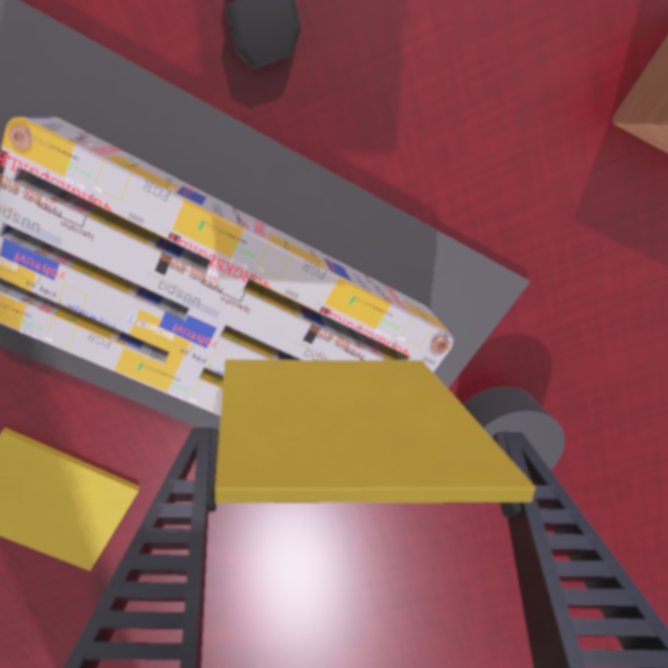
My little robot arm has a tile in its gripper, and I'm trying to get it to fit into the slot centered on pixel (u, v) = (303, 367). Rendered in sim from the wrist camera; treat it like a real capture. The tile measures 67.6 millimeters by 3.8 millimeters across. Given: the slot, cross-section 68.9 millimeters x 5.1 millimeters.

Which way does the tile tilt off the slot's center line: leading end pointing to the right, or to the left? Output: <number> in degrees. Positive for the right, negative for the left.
-3
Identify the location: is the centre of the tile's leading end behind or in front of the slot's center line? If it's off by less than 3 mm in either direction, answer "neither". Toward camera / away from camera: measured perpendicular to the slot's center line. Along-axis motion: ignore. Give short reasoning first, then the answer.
Leading end at (323,364), slot at (303,367)
Gap along the axis ≈ 20.0 mm
Pushed straight in, it lands at (317,341)
Its miss has a component of 22.1 px toward the viewer
Scale that way ≈ 2.36 px/mm
Offset = 22.1 / 2.36 = 9.4 mm
Answer: In front
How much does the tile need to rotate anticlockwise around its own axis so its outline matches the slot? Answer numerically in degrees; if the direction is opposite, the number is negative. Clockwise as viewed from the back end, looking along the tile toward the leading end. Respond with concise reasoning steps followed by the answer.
Across its leading end, its midline runs from (224,364) to (421,365)
Matched to the slot, that would run from (234,323) to (406,402)
So it's rolled about 25° anticlockwise
Answer: -25
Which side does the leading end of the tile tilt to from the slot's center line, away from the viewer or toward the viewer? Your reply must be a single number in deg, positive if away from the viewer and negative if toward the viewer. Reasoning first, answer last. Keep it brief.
If it were straight, the tile would be seen about 27° from end-on
It's seen about 24° from end-on
Its back end leans 27 - 24 = 3° toward the viewer, so its leading end points away from the viewer
Answer: 3
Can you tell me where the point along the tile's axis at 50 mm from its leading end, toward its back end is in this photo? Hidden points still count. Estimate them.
(353,439)
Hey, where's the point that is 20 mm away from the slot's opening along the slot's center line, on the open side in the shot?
(307,392)
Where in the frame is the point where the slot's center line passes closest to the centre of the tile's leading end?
(307,392)
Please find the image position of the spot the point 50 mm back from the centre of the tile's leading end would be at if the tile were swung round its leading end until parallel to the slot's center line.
(346,450)
